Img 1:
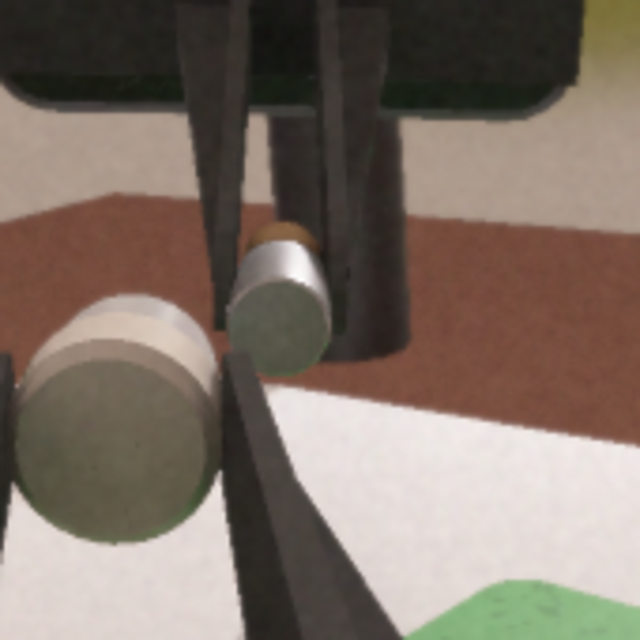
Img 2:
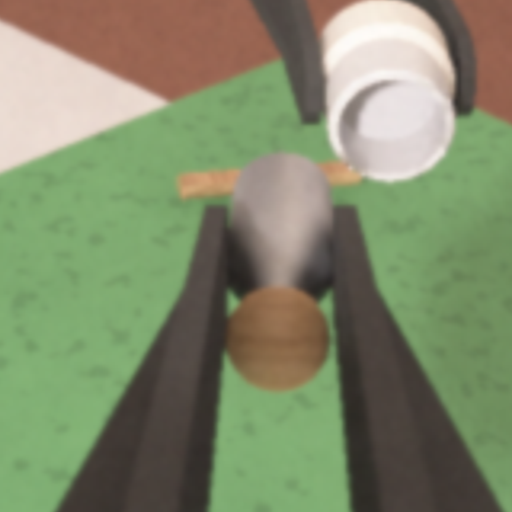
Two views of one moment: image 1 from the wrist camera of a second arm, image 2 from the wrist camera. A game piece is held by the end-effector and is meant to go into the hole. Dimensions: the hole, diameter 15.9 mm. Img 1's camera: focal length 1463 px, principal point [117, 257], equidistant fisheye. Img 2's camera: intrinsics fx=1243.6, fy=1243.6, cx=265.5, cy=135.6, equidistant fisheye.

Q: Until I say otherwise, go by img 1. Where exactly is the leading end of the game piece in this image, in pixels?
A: [278, 328]
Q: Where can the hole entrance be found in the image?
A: [134, 373]
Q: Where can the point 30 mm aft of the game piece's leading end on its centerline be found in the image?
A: [282, 265]
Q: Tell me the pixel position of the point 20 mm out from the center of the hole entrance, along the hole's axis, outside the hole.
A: [150, 324]
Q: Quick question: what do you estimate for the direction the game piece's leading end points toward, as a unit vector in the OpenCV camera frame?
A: [-0.13, 0.25, -0.96]
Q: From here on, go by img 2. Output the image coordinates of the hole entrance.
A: [392, 128]
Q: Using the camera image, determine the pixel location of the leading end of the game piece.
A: [282, 194]
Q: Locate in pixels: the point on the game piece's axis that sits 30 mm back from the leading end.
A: [278, 331]
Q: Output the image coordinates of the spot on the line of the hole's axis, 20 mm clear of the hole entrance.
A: [403, 202]
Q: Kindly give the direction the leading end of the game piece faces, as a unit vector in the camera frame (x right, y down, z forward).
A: [0.03, -0.47, 0.88]
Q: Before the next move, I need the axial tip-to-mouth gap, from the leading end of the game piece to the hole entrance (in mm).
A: 18.6 mm
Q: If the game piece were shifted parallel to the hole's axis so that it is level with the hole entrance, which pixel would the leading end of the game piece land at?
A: [282, 125]
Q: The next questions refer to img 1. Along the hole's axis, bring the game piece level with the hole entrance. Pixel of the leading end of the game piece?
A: [277, 375]
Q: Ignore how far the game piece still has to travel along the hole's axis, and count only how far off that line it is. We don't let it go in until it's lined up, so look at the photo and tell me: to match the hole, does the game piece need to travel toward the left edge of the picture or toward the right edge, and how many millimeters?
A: Toward the left edge, 15.7 mm
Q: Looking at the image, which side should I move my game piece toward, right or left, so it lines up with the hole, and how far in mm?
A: Left, 15.7 mm
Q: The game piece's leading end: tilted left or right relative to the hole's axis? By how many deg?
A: left, 1°
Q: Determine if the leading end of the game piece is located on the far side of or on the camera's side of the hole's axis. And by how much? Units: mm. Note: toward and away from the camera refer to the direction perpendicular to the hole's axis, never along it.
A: camera's side, 2.6 mm
